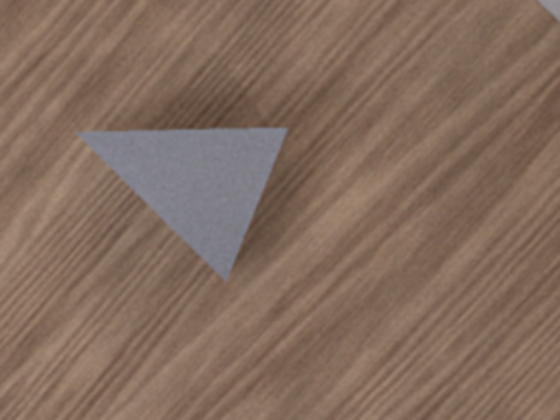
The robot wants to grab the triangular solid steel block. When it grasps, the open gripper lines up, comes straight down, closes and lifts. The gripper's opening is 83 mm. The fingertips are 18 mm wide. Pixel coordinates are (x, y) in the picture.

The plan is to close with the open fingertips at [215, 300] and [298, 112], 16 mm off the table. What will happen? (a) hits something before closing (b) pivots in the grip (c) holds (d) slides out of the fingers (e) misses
c
